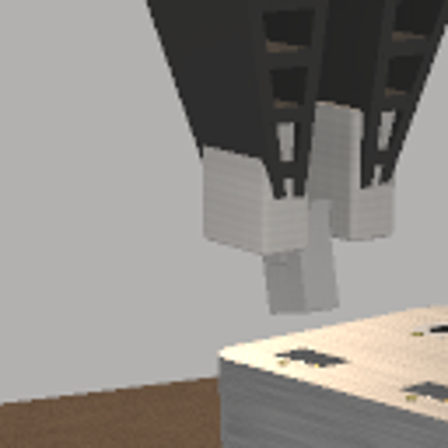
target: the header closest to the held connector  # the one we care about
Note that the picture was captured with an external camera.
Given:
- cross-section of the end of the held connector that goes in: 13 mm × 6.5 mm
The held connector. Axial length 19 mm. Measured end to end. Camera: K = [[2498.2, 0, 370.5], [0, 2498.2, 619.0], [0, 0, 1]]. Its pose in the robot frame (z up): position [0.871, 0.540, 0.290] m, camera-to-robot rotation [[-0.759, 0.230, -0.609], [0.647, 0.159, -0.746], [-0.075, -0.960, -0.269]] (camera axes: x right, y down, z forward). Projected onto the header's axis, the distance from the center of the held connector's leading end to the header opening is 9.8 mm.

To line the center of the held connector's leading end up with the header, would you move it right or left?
Right
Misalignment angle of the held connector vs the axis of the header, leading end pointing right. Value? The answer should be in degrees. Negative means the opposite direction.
+6
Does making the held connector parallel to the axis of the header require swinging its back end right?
Yes
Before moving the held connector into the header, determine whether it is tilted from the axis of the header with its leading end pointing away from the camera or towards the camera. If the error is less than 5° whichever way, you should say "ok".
Towards
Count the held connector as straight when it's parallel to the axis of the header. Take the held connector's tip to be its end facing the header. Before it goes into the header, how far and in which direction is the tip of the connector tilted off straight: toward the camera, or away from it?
10° toward the camera
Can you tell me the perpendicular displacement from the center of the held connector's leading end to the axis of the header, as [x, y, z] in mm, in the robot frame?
[-4.9, -4.3, 0.4]
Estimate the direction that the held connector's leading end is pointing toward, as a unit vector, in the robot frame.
[0.03, 0.11, -0.99]
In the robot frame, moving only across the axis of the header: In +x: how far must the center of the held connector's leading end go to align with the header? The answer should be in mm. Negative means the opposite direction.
-4.9
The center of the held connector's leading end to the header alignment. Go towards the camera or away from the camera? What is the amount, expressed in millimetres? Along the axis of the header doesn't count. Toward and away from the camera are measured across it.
Can't tell exactly from this view: somewhere between 2.0 mm towards and 10.0 mm away. I'd look again from closer, or from another side.
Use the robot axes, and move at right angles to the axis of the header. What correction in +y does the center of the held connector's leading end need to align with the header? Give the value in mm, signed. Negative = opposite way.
-4.3
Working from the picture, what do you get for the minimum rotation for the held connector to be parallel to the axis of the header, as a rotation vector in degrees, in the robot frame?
[-11, 2, 0]
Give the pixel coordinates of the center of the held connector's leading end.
(304, 311)
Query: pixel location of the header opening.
(312, 357)
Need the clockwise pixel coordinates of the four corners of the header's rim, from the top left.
(271, 354), (303, 347), (352, 361), (320, 368)
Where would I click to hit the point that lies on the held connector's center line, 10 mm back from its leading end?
(297, 253)
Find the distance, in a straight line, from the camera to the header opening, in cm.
44.4 cm
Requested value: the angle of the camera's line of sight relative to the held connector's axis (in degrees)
88°
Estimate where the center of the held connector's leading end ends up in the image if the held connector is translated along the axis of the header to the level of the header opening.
(305, 366)
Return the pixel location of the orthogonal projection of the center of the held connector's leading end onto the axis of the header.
(310, 303)
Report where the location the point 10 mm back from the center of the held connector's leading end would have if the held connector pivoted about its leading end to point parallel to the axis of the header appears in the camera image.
(303, 254)
